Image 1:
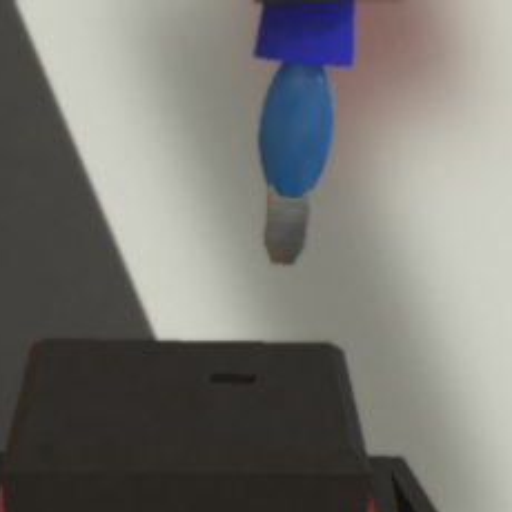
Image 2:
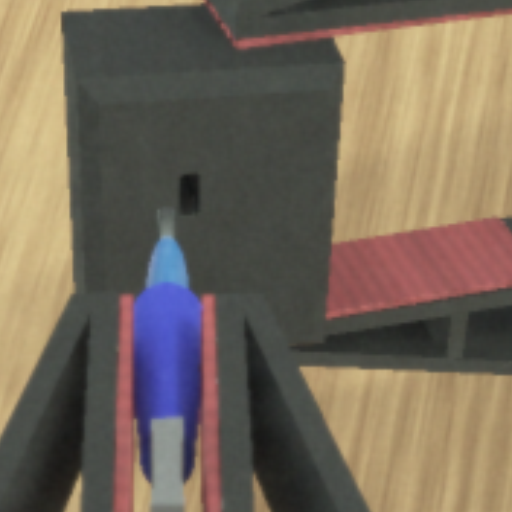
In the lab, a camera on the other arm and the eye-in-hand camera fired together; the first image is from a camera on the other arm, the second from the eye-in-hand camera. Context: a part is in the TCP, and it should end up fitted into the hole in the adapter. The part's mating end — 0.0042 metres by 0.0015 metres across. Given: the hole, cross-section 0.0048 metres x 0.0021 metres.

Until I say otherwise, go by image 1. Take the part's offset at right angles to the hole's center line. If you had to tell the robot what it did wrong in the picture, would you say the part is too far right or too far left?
I'd say it's too far right.
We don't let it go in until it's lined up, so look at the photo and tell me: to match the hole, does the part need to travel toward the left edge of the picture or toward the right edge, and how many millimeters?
Toward the left edge, 5 mm
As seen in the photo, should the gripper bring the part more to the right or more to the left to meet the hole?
It should bring it more to the left.
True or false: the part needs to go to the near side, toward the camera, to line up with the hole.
True
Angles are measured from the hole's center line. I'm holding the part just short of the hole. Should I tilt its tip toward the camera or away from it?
Away from the camera.
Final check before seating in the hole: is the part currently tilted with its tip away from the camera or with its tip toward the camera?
It is tilted with its tip 9° toward the camera.
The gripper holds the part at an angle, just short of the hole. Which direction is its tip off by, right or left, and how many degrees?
Left, 3 degrees
